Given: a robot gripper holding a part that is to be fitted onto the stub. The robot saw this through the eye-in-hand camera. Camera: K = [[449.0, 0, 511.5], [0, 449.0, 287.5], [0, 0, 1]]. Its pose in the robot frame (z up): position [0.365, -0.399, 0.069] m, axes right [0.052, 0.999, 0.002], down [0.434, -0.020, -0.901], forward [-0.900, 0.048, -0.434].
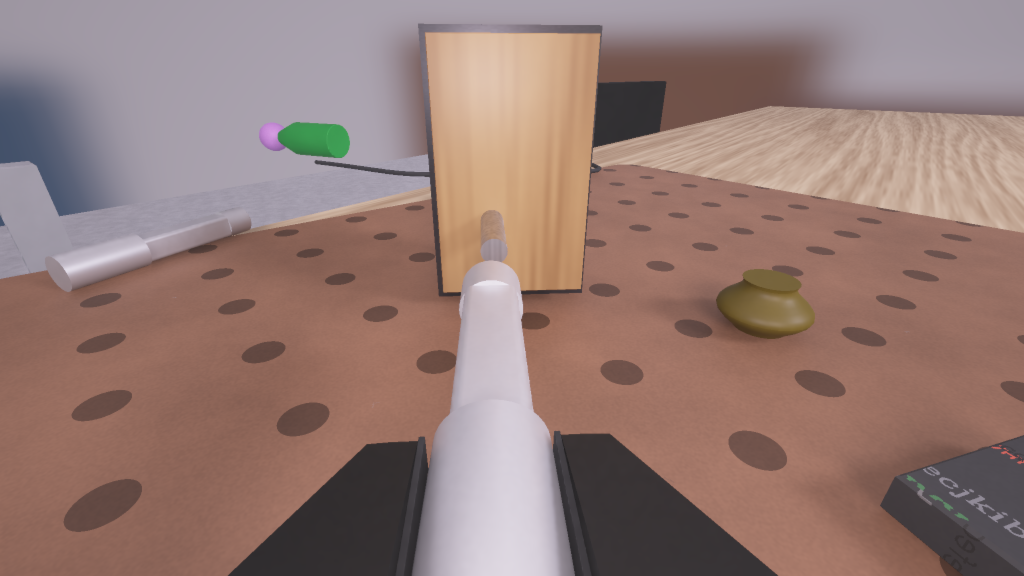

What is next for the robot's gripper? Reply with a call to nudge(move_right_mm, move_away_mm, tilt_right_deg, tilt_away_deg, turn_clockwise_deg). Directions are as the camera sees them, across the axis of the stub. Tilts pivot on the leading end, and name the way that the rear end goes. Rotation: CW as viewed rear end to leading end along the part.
nudge(1.1, 0.8, 1, 2, 0)
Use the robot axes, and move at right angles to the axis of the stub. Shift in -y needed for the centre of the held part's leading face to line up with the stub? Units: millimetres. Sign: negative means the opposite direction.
-1.2
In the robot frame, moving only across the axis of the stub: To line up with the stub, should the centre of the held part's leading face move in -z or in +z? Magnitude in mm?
-z, 0.8 mm
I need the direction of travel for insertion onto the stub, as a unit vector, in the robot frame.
[-1.00, -0.01, 0.00]
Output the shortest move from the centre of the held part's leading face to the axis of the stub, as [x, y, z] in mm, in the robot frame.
[0.0, 1.2, -0.8]
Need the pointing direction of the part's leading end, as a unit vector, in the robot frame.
[-1.00, 0.01, -0.04]
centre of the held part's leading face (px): (491, 286)
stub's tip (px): (494, 251)
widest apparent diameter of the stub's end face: 27 px
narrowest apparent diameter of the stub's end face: 25 px
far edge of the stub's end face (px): (494, 264)
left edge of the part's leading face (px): (462, 288)
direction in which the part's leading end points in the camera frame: [-0.05, -0.40, 0.91]
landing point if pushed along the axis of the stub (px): (489, 248)
